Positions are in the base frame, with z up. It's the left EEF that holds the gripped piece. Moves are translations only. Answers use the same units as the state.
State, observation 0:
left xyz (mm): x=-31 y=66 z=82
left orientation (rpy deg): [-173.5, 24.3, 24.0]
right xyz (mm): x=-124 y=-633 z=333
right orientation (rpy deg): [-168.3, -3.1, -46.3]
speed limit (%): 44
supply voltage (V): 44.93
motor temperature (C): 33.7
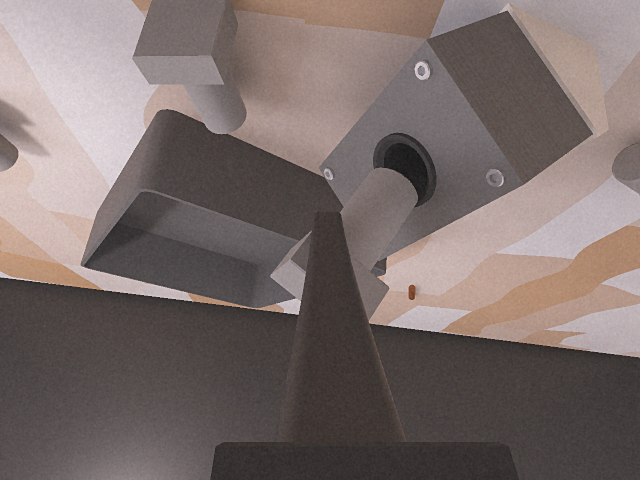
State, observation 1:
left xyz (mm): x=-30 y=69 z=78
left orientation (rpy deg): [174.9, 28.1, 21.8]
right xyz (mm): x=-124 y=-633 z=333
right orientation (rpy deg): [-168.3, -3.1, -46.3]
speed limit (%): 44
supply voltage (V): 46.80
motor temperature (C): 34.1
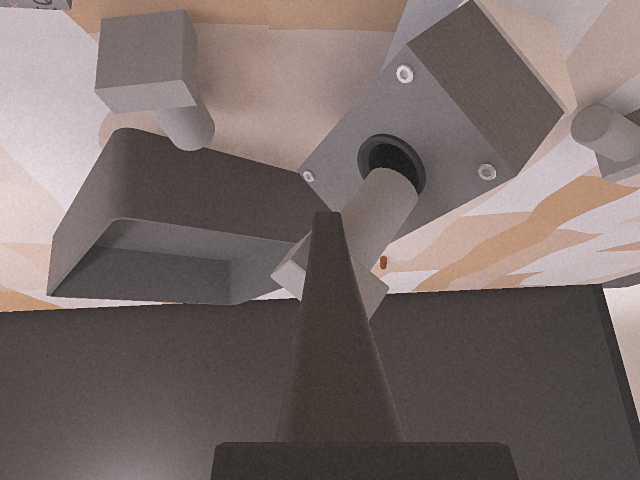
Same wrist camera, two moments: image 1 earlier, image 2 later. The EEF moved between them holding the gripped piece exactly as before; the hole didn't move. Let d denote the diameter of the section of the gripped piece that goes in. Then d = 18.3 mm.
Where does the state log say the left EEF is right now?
x=-30 y=69 z=78
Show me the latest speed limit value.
44%
